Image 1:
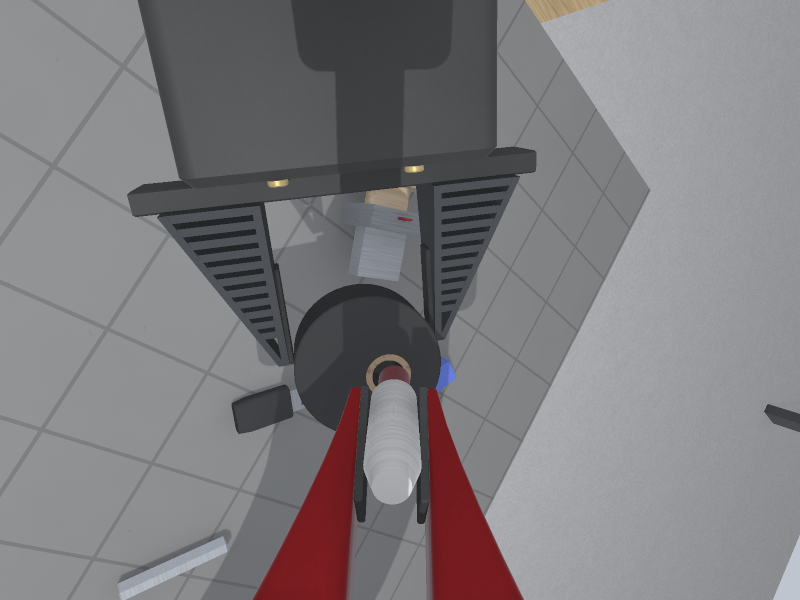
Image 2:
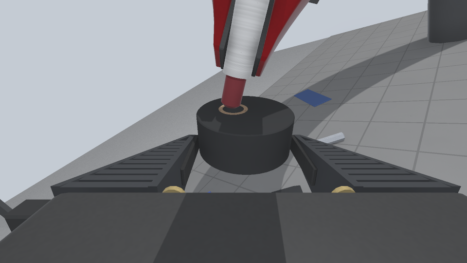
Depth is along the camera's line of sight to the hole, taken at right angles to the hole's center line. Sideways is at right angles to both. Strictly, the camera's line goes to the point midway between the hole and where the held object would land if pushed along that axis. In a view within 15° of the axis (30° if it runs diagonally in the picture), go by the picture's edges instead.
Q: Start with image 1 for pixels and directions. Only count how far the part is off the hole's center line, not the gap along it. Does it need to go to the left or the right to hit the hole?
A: left
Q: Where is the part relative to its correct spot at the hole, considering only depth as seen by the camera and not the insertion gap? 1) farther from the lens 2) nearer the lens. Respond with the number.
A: 1
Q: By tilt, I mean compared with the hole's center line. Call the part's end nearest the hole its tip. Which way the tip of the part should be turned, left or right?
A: It should be turned to the left.
